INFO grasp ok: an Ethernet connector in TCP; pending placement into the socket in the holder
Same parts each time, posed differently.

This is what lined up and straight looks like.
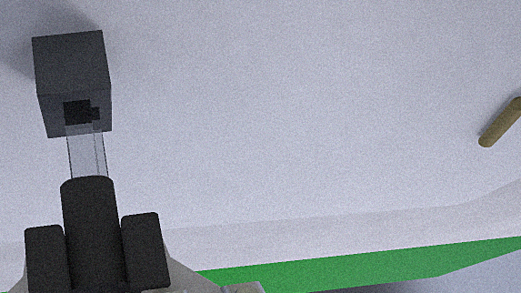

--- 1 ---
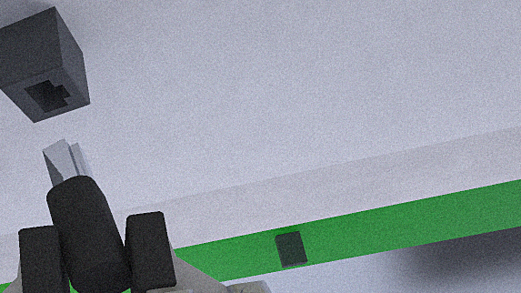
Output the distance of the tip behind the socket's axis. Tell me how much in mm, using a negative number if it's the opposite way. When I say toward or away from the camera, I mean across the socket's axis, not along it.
5
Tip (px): (63, 157)

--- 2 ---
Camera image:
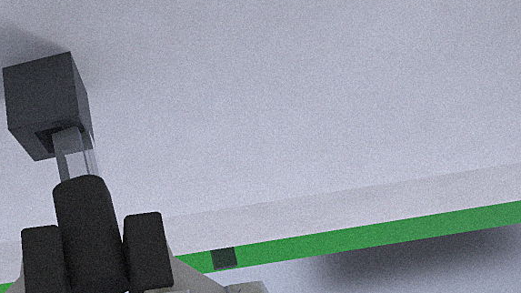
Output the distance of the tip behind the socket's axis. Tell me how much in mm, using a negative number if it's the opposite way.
-1
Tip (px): (71, 142)

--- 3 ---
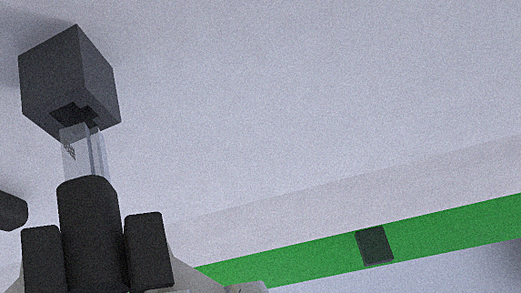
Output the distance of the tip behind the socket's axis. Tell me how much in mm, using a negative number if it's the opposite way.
2
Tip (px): (80, 137)
